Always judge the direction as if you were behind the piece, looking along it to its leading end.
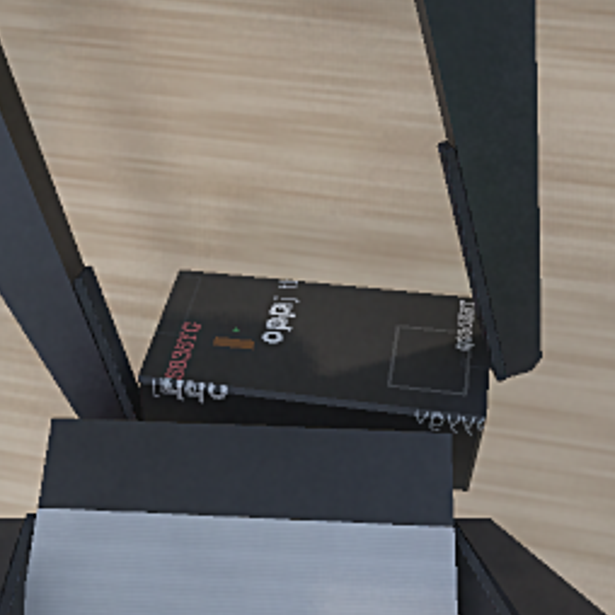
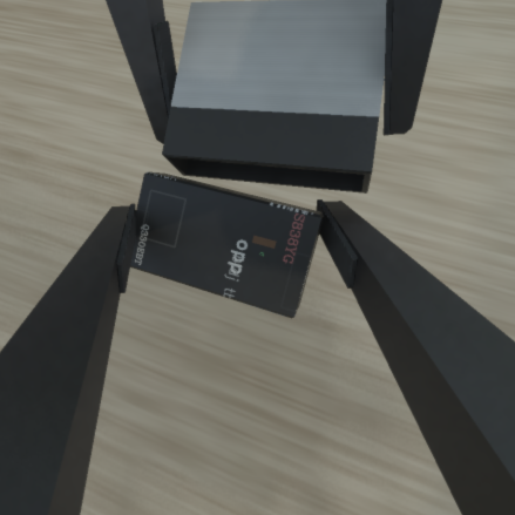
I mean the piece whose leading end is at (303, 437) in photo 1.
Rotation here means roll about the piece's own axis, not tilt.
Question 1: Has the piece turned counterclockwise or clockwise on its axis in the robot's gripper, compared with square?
Counterclockwise
